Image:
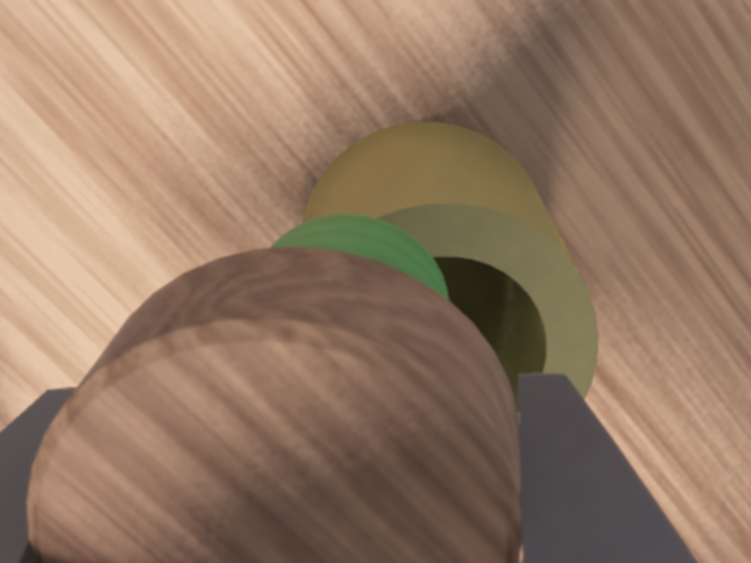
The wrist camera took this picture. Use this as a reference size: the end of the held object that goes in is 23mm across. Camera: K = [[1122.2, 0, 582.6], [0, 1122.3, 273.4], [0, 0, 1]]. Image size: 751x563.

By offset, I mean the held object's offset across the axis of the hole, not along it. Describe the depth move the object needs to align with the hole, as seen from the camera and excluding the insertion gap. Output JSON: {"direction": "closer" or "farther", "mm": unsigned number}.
{"direction": "farther", "mm": 12.2}
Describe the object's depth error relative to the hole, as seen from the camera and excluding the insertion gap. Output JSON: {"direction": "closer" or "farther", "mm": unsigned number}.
{"direction": "closer", "mm": 12.2}
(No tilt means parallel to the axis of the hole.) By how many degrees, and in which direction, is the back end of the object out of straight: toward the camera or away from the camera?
2°, away from the camera
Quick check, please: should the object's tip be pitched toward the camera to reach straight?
No
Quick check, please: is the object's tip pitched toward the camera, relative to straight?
Yes
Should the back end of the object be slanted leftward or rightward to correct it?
It should be slanted rightward.
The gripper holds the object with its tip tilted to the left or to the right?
The tip is tilted to the right.
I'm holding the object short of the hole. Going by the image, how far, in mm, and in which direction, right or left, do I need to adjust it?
9.2 mm, right
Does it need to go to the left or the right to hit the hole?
right
